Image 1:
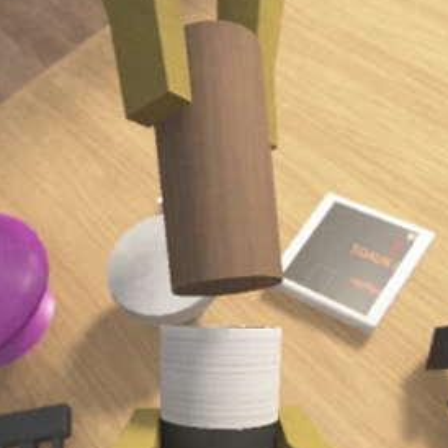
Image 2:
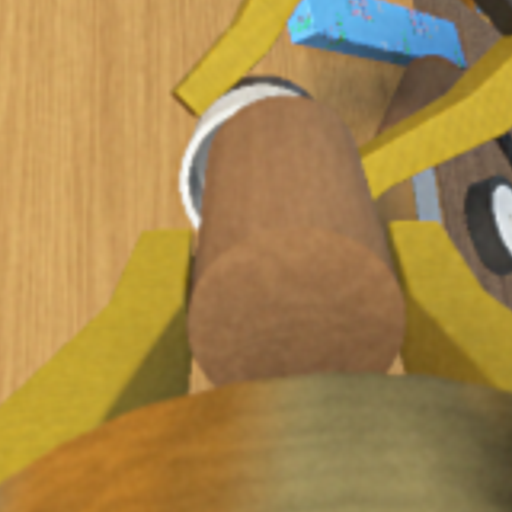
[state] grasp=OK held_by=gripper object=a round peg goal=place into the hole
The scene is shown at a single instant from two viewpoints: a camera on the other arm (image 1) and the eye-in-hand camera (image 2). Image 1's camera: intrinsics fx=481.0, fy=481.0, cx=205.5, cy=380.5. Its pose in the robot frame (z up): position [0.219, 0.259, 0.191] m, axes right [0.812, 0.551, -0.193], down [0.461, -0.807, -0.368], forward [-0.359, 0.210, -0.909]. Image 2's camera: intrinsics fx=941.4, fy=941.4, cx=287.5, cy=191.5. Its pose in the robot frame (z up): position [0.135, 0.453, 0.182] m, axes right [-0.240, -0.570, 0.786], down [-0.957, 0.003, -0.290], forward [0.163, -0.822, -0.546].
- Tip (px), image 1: (227, 287)
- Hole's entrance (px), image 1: (220, 327)
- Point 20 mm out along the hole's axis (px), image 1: (222, 252)
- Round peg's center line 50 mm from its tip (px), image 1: (207, 91)
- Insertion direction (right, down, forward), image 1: [-0.01, 0.99, 0.13]
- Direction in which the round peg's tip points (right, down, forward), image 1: [0.10, 0.99, 0.04]
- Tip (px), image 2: (283, 168)
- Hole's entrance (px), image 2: (262, 182)
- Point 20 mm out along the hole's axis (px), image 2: (263, 208)
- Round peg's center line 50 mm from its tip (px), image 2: (294, 298)
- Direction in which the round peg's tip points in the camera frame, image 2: [-0.04, -0.39, 0.92]
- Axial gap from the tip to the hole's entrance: 10.4 mm
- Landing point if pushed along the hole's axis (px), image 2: (282, 157)
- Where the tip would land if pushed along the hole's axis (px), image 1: (226, 327)

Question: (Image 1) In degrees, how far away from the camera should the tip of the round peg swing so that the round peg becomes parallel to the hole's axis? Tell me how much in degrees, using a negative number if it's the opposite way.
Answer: +5

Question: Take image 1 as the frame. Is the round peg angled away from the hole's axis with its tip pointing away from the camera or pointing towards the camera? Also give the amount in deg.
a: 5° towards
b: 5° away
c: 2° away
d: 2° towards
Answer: a

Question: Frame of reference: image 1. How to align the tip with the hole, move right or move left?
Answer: Left

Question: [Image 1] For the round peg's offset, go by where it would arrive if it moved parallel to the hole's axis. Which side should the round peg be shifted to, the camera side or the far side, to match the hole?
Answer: The far side, 6.3 mm.

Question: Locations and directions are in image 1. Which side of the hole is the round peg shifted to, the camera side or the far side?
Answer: The camera side, 6.3 mm.

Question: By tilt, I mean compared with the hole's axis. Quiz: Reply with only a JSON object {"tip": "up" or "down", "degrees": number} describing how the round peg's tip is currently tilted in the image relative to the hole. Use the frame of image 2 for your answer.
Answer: {"tip": "up", "degrees": 9}

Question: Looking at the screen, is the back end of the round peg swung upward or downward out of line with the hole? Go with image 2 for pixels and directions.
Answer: downward
